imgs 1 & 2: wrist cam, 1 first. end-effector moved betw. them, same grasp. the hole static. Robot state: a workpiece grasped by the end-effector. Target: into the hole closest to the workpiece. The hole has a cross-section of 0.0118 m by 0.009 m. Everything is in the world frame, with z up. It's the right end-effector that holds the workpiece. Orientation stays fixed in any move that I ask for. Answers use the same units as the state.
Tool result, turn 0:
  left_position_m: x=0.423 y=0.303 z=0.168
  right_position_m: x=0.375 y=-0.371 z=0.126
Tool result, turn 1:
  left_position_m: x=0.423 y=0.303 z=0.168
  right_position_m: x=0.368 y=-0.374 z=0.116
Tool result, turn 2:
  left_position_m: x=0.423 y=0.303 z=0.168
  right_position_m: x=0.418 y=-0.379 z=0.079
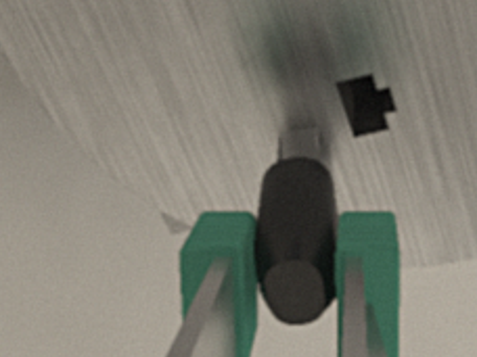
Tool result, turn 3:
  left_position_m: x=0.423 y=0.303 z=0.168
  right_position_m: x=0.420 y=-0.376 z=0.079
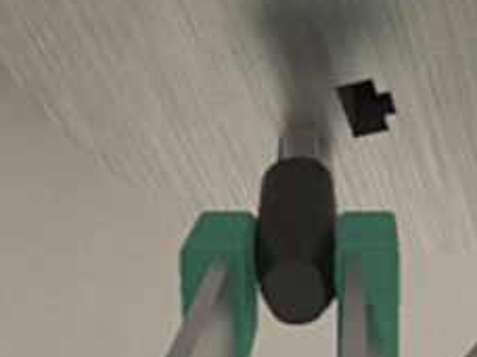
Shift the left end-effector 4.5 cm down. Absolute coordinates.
x=0.423 y=0.303 z=0.123
